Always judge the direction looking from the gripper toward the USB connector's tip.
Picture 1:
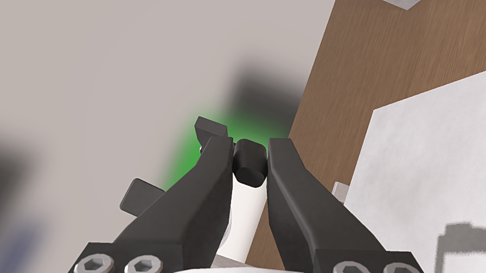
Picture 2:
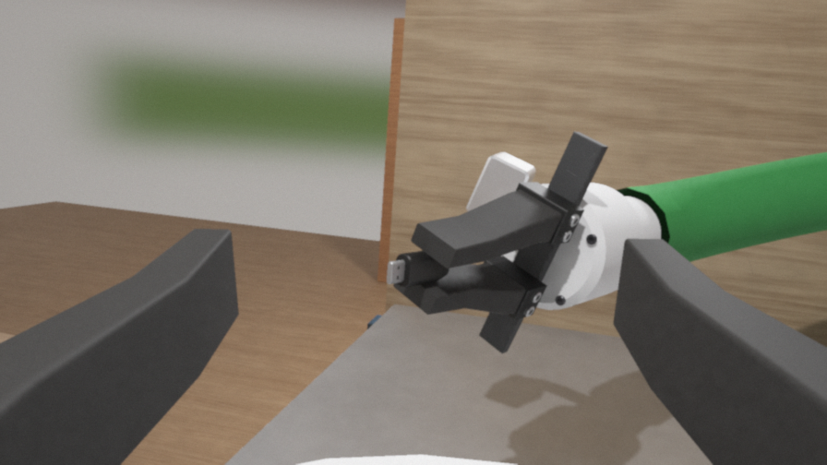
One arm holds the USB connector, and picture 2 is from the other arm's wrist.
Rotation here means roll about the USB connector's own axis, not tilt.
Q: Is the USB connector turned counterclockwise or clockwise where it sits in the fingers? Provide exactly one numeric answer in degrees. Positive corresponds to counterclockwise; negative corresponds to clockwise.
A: -20.0
